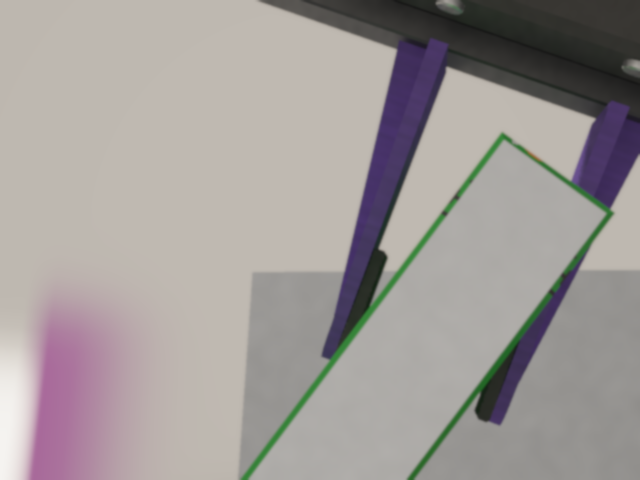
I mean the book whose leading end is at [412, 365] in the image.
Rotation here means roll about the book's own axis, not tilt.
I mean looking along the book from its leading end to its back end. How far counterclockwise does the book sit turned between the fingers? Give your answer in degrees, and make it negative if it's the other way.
-16

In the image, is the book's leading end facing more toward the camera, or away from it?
toward

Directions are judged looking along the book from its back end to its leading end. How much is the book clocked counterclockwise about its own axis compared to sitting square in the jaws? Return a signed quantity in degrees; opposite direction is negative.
16

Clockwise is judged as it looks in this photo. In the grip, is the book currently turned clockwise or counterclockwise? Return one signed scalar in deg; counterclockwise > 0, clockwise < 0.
-16

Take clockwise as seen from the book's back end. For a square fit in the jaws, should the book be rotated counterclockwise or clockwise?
clockwise
